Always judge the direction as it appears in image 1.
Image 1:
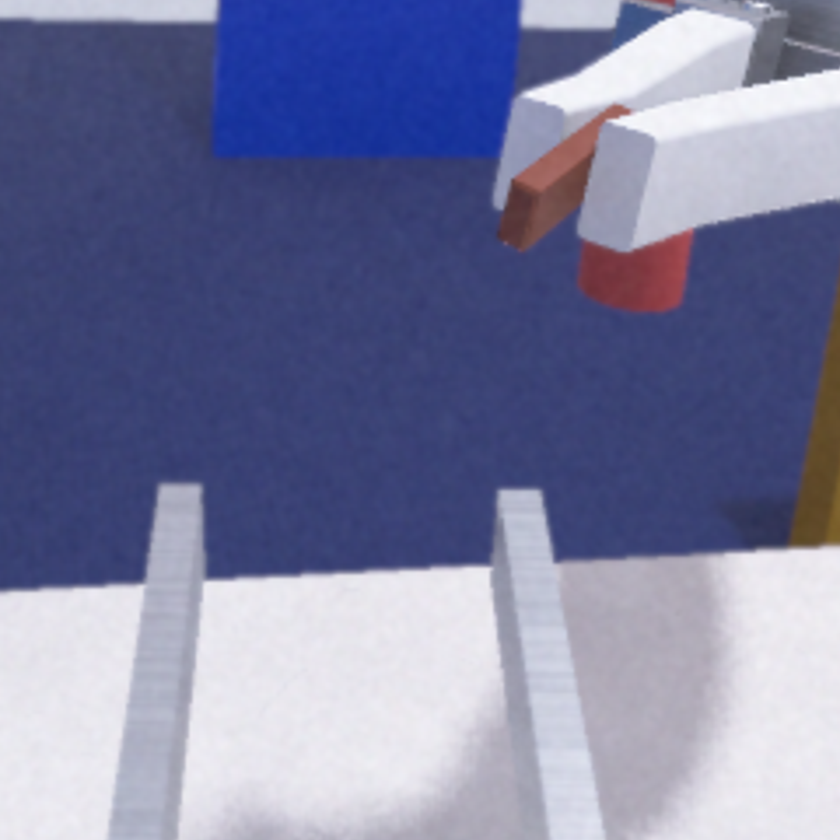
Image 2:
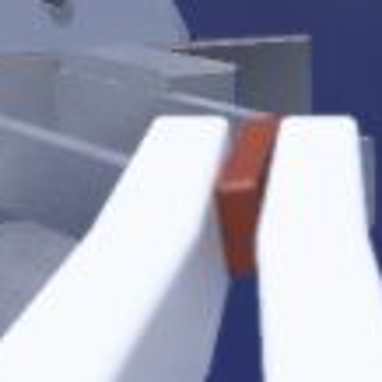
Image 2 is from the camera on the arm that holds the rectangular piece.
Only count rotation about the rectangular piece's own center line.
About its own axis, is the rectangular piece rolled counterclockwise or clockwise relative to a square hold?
clockwise
